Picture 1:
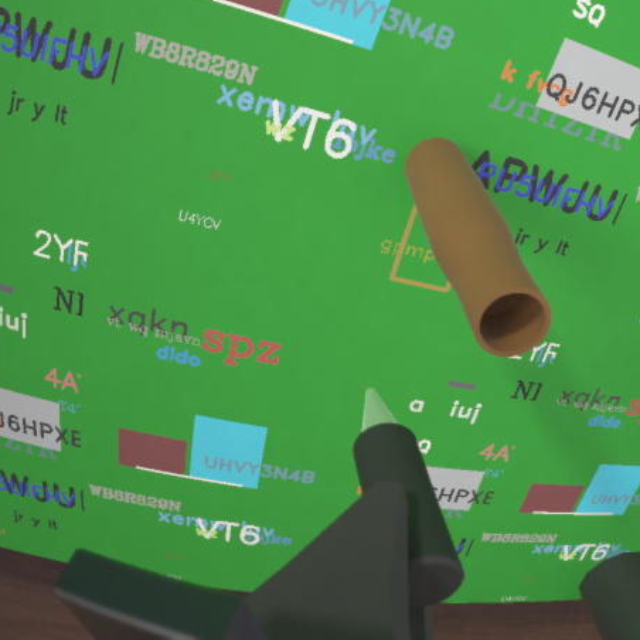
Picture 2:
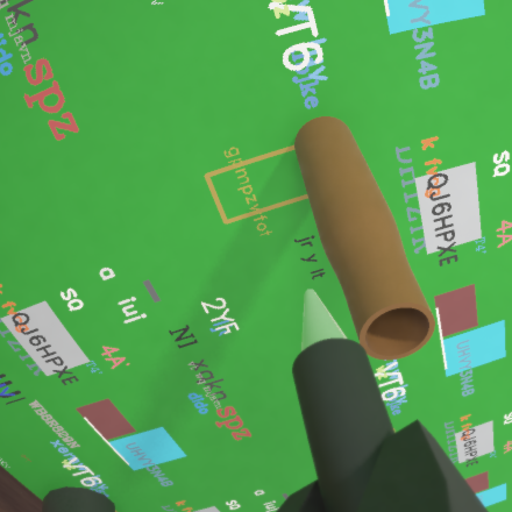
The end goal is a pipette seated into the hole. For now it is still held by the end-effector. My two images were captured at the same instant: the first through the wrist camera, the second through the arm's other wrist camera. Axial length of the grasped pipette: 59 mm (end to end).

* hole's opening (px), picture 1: (513, 323)
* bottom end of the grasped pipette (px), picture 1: (370, 391)
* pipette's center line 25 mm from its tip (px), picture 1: (388, 460)
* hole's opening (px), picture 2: (397, 332)
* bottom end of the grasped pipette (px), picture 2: (309, 292)
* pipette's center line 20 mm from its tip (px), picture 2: (328, 361)
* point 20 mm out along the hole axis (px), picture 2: (418, 386)
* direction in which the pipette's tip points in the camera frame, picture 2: [-0.29, -0.66, 0.69]
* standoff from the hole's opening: 15 mm
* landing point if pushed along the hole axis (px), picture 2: (300, 252)
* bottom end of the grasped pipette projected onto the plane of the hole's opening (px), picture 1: (364, 356)
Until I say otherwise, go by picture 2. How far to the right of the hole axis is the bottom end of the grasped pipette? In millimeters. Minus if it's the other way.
-17
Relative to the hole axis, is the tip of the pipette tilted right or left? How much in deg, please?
left, 1°
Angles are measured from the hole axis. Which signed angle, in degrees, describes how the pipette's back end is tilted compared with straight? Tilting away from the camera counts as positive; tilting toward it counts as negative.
+2°
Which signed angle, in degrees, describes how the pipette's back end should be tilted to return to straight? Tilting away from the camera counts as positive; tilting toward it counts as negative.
-2°
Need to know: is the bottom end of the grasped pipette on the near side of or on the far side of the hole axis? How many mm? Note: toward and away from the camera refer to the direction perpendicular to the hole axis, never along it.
near side, 37 mm
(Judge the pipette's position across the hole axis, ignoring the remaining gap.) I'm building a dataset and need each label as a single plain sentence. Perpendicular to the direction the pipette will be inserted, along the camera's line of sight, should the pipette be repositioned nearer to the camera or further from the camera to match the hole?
It should be repositioned further from the camera.
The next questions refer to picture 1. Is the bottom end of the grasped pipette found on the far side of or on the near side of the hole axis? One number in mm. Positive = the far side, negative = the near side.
-5
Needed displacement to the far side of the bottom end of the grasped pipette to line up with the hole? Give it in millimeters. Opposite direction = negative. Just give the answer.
5
